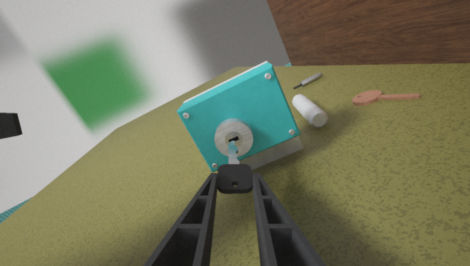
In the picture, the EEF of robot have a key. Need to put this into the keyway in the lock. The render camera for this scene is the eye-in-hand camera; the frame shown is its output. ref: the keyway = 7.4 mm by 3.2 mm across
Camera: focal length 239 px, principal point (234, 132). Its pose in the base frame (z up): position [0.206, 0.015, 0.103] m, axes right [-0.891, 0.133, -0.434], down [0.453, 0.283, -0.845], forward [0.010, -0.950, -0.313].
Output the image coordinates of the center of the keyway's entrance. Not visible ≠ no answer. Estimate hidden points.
(233, 139)
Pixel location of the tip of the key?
(233, 142)
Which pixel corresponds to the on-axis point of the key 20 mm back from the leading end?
(234, 162)
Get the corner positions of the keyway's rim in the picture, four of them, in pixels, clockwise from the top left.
(228, 140), (237, 135), (239, 139), (230, 143)
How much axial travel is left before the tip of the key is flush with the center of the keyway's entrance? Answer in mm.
7 mm
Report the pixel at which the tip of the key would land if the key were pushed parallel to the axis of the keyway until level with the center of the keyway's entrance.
(233, 138)
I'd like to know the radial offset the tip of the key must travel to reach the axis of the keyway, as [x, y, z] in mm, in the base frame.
[0.1, 0.0, -1.0]
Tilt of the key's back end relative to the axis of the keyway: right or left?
right
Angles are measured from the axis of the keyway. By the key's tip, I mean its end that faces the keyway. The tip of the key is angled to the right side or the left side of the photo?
It is angled to the left side.
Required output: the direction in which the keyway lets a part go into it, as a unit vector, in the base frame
[-0.15, -0.99, 0.00]
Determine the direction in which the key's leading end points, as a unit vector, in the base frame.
[-0.22, -0.94, 0.25]
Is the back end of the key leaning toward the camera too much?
No
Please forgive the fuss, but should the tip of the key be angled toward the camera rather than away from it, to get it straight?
No
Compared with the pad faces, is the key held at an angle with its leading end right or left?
left
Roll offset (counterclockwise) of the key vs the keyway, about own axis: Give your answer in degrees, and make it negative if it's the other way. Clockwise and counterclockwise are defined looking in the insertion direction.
-25.7
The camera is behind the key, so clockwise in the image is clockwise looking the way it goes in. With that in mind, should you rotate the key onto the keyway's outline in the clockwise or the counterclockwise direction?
Rotate it in the counterclockwise direction.
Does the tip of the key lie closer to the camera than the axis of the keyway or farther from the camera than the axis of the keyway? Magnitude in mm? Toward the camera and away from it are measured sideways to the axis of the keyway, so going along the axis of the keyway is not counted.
1 mm closer
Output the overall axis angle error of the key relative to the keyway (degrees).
15.1
